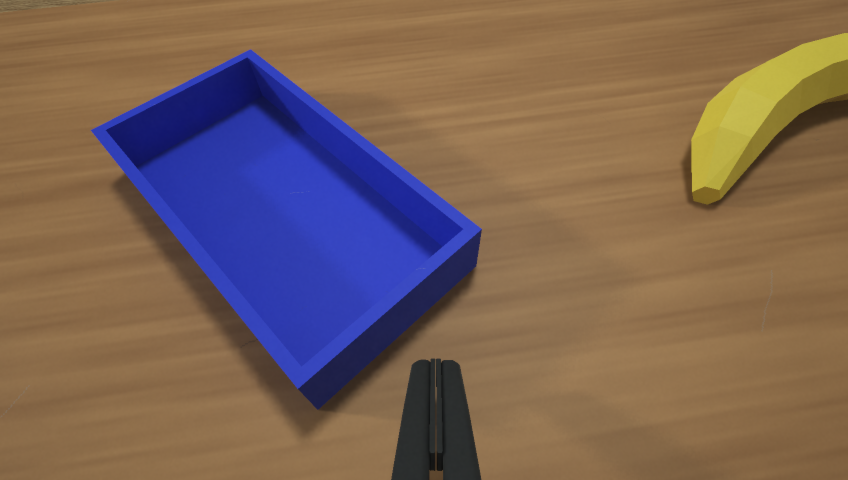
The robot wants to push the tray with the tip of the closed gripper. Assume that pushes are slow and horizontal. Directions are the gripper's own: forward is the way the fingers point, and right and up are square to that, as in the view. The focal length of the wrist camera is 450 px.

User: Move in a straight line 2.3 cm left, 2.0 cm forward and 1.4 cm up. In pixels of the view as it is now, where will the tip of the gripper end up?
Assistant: (361, 286)

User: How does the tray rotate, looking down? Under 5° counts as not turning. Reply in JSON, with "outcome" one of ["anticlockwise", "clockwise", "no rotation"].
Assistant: {"outcome": "no rotation"}
